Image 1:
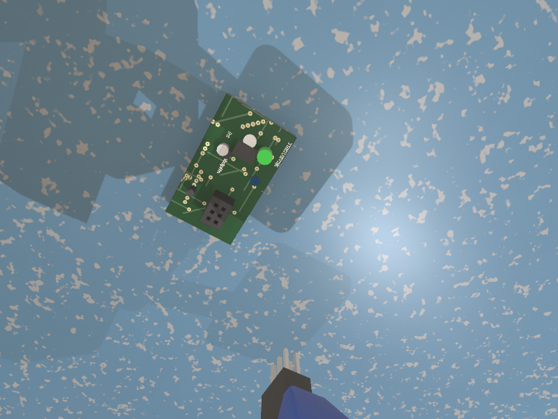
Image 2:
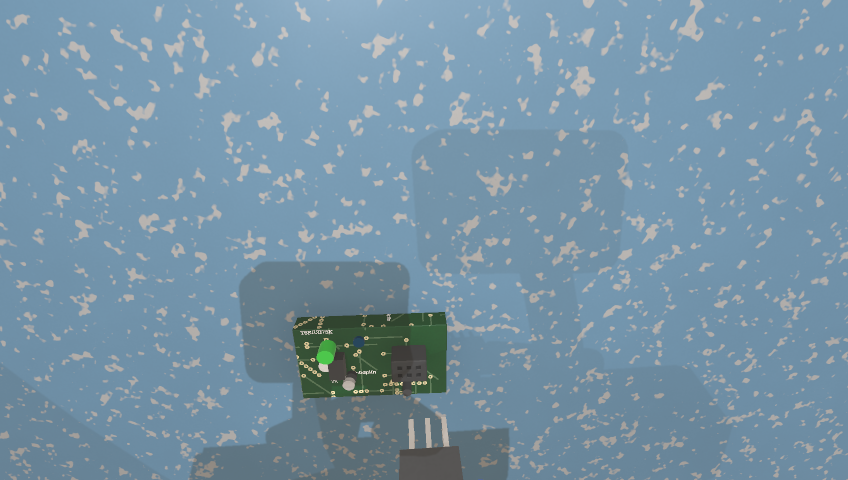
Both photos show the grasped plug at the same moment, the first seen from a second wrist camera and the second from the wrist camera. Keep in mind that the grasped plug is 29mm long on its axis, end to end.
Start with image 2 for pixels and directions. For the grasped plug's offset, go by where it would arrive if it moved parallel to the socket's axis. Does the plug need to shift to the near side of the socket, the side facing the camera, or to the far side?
far

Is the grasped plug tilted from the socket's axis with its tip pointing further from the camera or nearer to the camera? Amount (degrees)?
1° nearer

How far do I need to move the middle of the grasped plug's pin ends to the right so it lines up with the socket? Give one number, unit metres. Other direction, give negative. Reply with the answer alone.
-0.0047

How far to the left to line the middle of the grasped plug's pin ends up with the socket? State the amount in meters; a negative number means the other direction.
0.0047

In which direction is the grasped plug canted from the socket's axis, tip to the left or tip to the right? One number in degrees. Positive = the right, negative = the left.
0
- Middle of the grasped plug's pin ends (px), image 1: (284, 360)
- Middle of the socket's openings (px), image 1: (215, 214)
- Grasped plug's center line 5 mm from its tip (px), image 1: (285, 374)
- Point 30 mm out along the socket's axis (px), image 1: (201, 246)
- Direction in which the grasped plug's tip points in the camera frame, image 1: [-0.02, -0.36, 0.93]
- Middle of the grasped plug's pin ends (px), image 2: (427, 425)
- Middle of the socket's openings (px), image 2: (409, 371)
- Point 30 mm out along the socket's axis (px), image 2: (409, 438)
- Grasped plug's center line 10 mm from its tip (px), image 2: (430, 467)
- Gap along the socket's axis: 0.0577 m
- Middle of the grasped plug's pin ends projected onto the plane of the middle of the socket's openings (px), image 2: (419, 290)
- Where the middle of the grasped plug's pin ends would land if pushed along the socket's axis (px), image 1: (279, 258)
